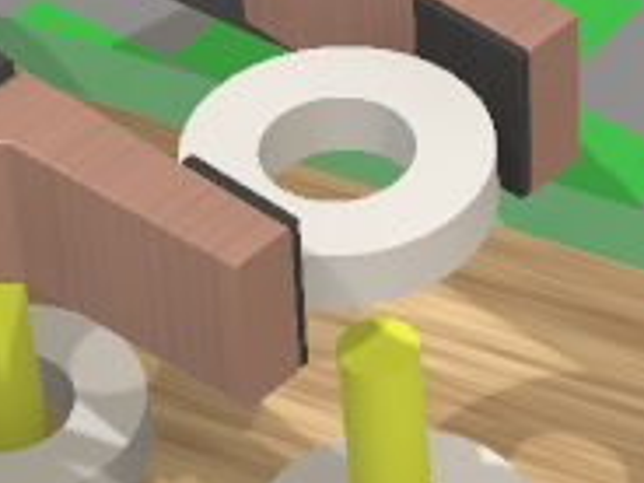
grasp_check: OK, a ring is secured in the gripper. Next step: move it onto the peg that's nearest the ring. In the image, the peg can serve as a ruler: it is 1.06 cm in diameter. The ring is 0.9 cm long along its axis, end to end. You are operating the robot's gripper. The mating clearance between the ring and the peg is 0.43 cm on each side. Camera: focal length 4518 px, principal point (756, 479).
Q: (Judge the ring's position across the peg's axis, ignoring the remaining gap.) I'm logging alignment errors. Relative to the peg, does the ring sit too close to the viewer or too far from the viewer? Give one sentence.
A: It sits too far from the viewer.
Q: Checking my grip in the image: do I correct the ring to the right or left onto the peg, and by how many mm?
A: Right, 3 mm
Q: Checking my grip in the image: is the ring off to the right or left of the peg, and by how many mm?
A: Left, 3 mm
